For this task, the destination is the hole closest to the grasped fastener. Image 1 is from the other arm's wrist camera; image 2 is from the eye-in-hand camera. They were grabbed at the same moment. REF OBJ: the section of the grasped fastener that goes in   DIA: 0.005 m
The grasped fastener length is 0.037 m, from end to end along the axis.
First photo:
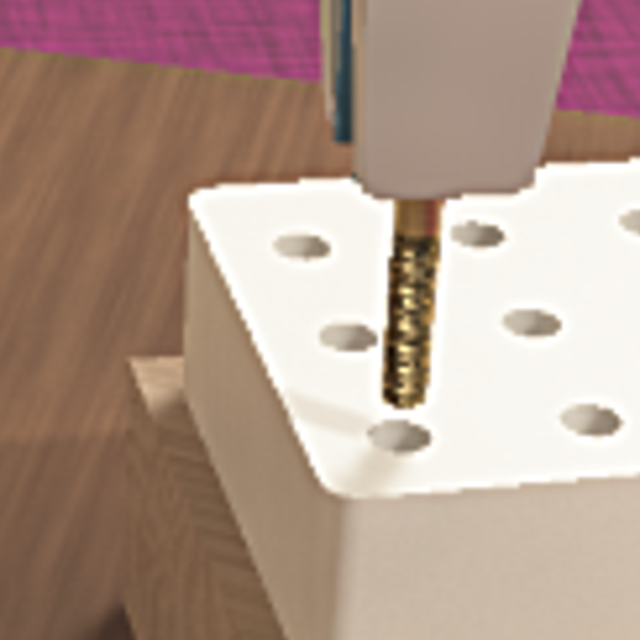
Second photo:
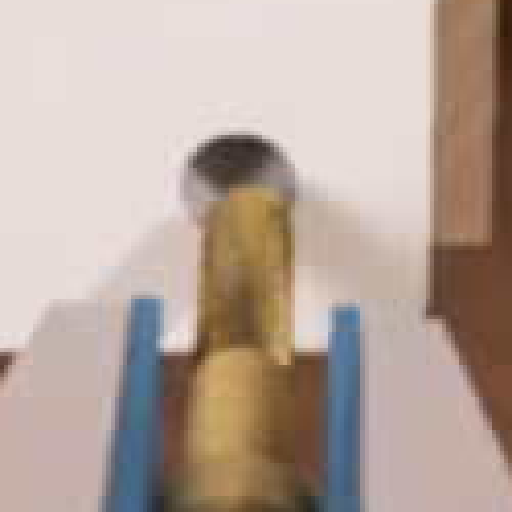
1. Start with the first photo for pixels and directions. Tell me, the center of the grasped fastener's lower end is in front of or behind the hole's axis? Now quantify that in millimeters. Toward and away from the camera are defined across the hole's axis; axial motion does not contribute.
in front, 0.7 mm
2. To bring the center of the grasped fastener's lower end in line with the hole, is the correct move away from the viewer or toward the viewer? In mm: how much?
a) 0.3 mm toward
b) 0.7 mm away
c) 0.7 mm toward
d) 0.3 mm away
b
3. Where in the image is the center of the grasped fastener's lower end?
[403, 397]
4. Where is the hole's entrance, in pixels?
[400, 436]
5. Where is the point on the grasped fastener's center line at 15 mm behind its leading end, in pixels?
[414, 263]
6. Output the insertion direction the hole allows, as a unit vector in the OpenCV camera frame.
[-0.06, 0.84, 0.53]
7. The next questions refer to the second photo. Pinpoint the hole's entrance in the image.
[238, 186]
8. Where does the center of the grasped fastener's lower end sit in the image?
[248, 227]
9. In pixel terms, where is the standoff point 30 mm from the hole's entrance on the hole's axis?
[223, 444]
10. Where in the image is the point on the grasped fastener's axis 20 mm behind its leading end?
[240, 399]
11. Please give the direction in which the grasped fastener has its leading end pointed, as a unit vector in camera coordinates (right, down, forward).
[0.01, -0.43, 0.90]
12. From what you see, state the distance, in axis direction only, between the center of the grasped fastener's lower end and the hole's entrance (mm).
4.9 mm
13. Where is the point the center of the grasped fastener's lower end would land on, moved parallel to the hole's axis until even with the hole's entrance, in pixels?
[250, 190]
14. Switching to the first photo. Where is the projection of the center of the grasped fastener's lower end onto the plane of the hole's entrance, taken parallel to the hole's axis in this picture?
[399, 439]
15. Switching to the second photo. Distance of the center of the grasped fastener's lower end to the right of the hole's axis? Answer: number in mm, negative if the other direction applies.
0.6
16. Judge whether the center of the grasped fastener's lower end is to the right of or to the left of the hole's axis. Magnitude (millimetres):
right, 0.6 mm
